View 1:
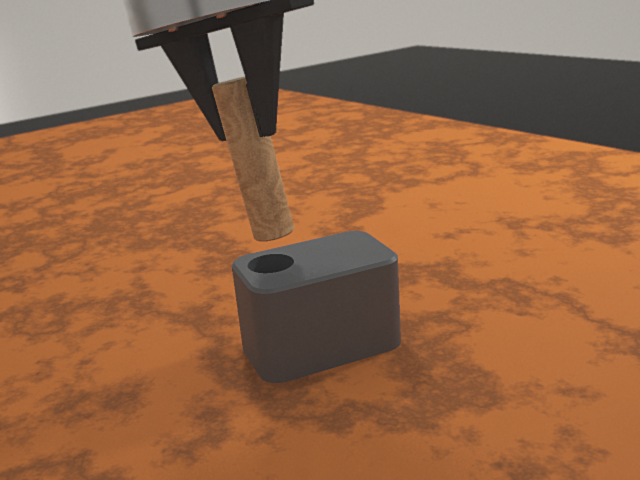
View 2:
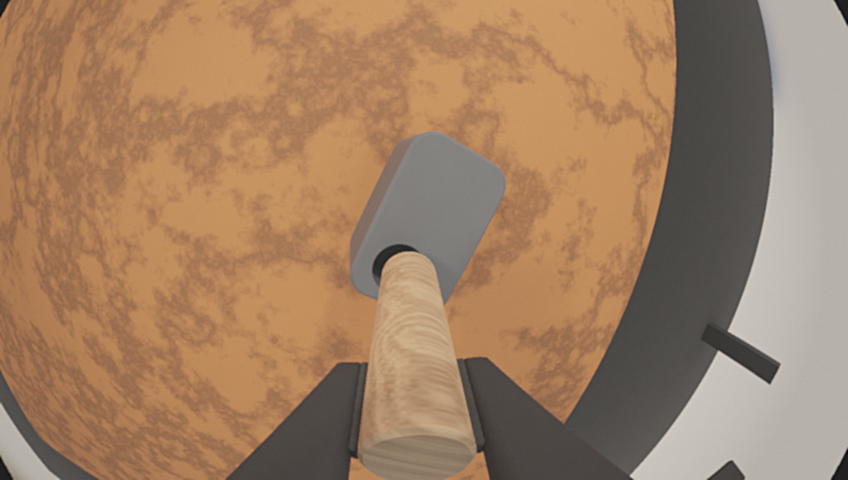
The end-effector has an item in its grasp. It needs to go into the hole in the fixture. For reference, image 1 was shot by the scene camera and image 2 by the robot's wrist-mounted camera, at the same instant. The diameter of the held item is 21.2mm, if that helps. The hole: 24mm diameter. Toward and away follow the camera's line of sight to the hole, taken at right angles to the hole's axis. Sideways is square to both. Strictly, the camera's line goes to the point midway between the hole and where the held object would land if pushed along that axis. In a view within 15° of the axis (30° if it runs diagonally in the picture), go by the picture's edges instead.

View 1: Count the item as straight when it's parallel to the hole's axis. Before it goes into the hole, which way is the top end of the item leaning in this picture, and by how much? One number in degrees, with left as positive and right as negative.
8°
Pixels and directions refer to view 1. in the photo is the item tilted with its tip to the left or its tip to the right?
right
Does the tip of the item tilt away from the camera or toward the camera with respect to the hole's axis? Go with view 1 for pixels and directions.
Toward
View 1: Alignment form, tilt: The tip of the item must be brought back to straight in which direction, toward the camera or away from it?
The tip must be brought back 6° away from the camera.
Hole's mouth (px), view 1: (270, 263)
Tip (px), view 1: (274, 234)
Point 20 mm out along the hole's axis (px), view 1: (266, 227)
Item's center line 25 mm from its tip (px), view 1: (261, 187)
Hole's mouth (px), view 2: (398, 269)
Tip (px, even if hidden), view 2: (408, 276)
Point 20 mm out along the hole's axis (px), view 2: (406, 288)
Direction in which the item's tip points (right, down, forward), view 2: [-0.06, -0.31, 0.95]
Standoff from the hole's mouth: 15 mm
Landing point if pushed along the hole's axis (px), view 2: (402, 262)
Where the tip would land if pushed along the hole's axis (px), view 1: (277, 261)
